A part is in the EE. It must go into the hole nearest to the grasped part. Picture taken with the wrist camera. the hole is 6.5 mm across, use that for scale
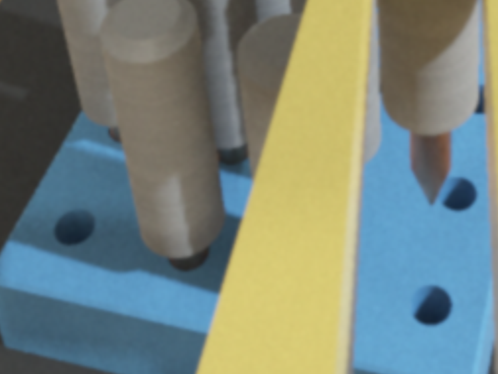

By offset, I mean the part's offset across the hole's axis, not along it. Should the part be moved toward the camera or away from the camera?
toward the camera

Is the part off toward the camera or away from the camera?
away from the camera
